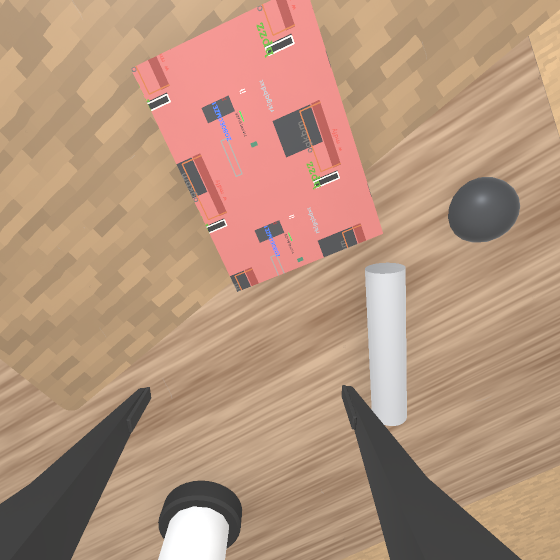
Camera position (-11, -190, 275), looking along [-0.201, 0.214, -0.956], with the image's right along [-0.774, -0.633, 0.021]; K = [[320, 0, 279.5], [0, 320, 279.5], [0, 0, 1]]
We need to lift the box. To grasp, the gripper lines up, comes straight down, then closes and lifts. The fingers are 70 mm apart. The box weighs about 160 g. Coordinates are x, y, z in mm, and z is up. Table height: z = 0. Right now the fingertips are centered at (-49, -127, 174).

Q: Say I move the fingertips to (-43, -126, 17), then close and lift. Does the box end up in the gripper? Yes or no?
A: No
